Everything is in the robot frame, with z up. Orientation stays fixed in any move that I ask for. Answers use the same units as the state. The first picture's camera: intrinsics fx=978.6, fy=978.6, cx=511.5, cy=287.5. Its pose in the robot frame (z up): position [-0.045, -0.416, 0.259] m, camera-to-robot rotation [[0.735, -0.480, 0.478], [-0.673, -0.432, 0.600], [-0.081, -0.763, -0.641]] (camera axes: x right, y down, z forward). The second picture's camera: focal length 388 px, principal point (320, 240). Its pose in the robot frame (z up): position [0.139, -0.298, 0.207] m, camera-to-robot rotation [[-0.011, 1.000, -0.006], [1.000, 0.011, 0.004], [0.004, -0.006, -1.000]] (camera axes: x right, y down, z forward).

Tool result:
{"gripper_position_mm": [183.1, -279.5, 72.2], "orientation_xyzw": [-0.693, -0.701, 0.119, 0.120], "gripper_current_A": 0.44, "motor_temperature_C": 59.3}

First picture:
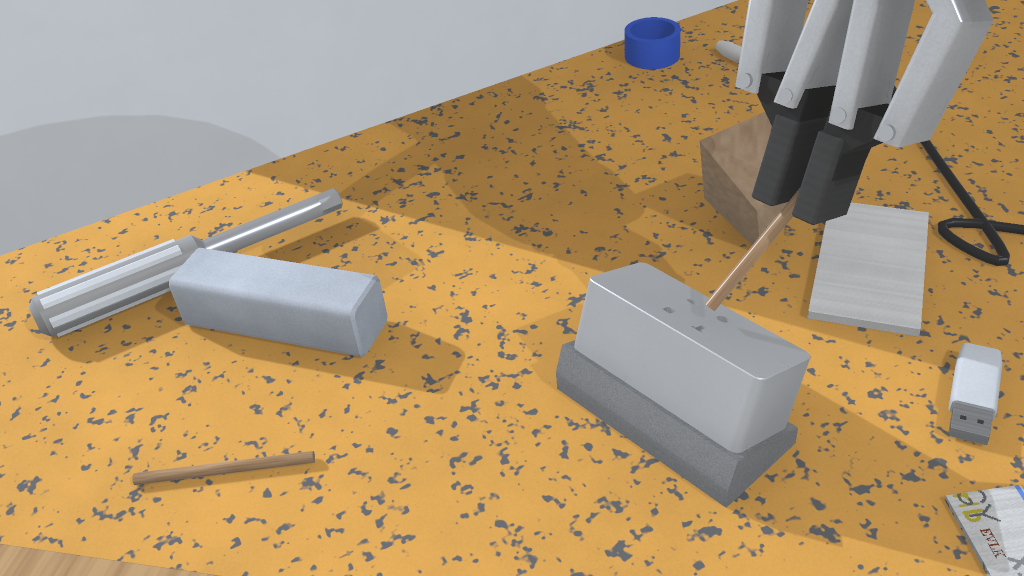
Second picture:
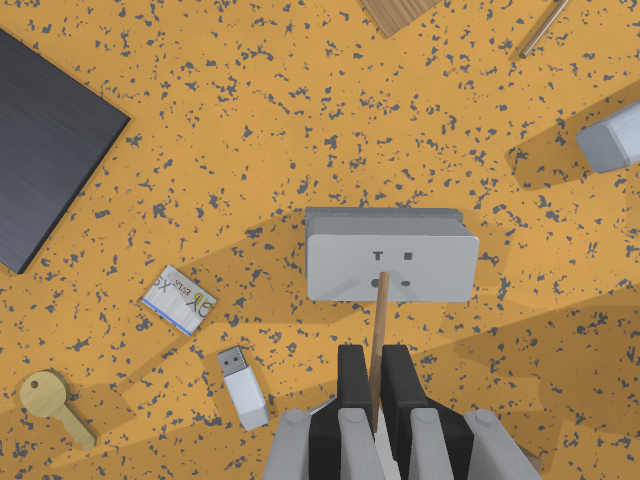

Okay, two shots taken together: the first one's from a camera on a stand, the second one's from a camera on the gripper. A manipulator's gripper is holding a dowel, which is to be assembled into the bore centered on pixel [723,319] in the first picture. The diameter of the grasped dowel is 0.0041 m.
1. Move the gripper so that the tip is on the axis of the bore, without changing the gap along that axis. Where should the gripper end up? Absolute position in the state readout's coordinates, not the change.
[189.1, -282.0, 70.1]
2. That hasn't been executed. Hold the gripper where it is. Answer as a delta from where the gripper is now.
[0.0, 0.0, 0.0]
